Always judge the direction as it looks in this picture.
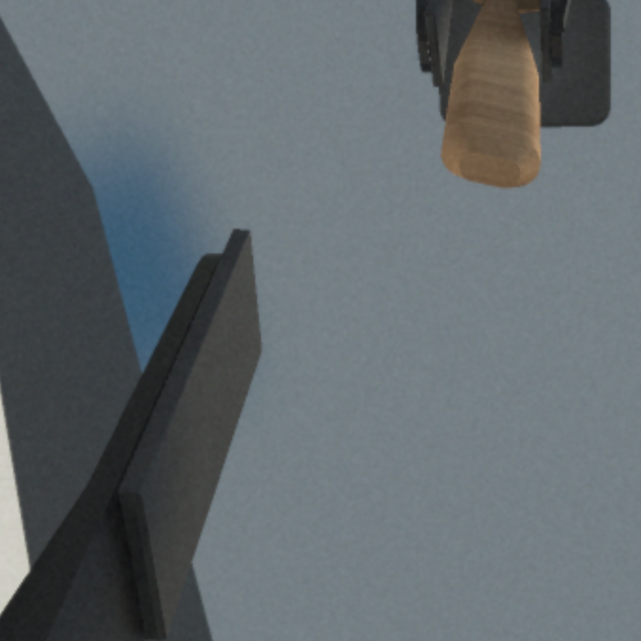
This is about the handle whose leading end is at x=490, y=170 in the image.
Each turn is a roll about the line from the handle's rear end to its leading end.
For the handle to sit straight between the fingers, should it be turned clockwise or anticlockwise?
anticlockwise
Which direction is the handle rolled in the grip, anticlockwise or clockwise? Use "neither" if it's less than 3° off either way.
clockwise
